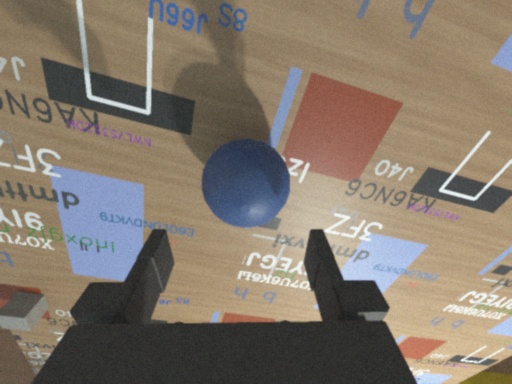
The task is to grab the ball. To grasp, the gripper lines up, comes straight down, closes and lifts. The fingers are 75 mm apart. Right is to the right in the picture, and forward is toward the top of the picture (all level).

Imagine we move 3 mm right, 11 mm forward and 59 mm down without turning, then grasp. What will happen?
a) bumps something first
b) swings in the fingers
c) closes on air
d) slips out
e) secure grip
e
